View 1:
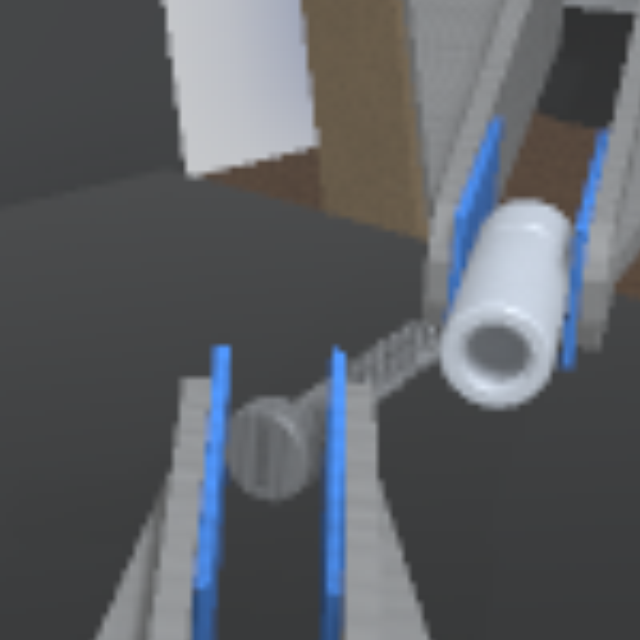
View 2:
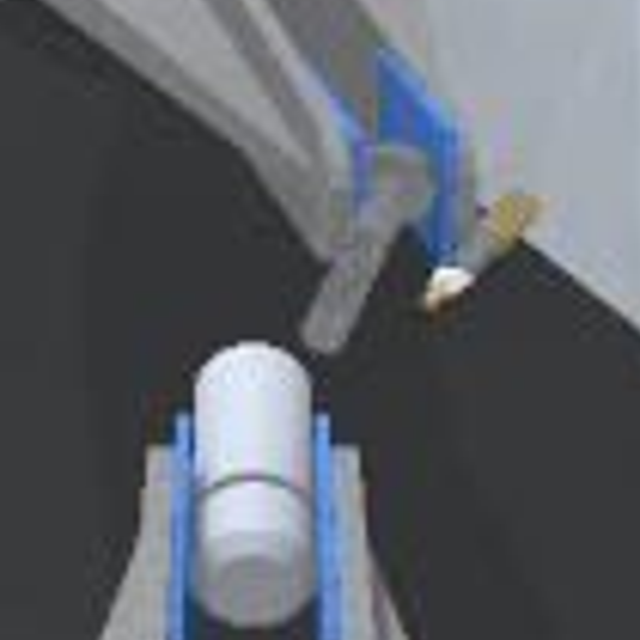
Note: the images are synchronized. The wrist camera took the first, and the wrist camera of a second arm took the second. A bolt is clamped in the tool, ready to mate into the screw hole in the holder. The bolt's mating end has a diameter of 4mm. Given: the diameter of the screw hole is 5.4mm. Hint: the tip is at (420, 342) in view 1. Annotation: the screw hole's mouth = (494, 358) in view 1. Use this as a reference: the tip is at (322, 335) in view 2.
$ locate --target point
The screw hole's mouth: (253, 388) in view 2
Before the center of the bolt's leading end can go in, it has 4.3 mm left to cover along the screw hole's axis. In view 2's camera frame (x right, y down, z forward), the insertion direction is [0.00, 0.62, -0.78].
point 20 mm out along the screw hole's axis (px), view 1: (463, 465)
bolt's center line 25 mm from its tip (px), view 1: (274, 447)
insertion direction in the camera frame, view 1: [0.23, -0.41, 0.88]
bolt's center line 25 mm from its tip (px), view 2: (395, 185)
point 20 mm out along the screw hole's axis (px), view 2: (253, 264)
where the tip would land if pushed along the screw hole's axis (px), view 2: (323, 364)
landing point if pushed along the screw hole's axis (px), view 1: (427, 322)
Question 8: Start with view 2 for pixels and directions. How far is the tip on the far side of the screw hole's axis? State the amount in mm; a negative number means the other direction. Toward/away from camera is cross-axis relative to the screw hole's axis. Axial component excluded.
-2.4
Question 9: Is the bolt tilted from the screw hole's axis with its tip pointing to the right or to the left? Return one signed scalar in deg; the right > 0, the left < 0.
-17.5
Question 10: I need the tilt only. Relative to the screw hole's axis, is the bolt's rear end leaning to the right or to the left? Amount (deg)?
right, 17.5 degrees
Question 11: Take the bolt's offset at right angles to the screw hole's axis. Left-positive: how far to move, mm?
6.1 mm
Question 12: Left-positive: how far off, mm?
-6.1 mm
